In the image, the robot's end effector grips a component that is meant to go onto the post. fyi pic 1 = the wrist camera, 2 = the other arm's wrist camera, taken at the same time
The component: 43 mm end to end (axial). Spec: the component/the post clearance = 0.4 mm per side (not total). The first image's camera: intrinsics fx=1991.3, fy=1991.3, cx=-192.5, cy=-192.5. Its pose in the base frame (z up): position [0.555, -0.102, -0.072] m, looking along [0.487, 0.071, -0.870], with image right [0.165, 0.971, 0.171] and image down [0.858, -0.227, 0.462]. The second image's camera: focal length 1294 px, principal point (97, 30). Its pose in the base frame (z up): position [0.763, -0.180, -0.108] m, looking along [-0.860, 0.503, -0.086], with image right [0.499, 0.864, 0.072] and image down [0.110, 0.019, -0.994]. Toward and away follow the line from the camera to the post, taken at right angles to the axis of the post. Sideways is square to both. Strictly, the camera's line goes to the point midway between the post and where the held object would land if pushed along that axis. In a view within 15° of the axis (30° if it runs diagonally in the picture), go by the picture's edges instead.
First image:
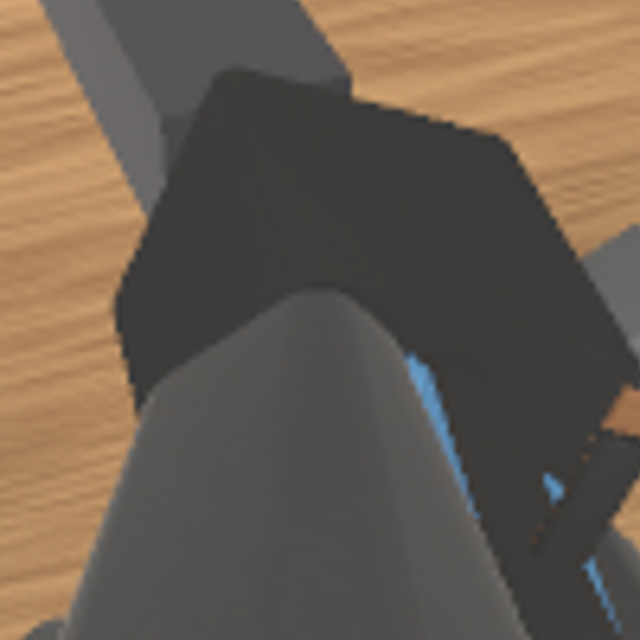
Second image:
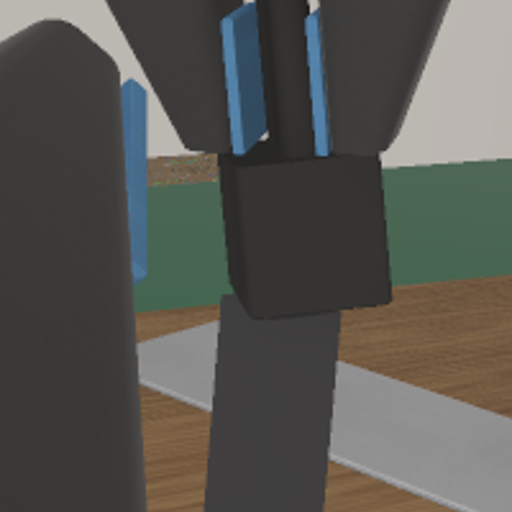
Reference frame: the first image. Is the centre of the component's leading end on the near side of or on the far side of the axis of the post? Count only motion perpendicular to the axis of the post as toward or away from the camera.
Far side
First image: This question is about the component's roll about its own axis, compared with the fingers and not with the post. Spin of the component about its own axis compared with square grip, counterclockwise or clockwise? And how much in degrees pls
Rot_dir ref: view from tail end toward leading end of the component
27 degrees counterclockwise
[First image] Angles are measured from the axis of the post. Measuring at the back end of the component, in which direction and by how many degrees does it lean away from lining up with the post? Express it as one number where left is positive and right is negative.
+6°
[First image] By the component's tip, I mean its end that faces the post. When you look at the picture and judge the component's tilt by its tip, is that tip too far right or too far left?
The tip is too far right.
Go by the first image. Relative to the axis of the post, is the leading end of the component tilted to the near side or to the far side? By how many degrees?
8 degrees to the far side
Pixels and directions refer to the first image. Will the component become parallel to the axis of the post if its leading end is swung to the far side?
No
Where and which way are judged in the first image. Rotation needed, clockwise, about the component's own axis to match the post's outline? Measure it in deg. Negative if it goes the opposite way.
-26
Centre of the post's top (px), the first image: (259, 173)
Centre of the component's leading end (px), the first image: (307, 228)
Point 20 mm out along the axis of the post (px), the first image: (411, 428)
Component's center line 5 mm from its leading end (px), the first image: (329, 282)
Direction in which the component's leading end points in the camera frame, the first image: [-0.01, -0.41, 0.91]
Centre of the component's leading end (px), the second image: (307, 293)
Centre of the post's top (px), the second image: (280, 303)
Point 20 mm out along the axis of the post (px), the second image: (293, 153)
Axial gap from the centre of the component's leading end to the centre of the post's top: 2.1 mm
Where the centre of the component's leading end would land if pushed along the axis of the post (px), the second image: (306, 308)
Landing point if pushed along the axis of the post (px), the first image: (292, 204)
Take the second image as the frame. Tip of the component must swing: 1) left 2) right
1
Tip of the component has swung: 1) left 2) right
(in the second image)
2
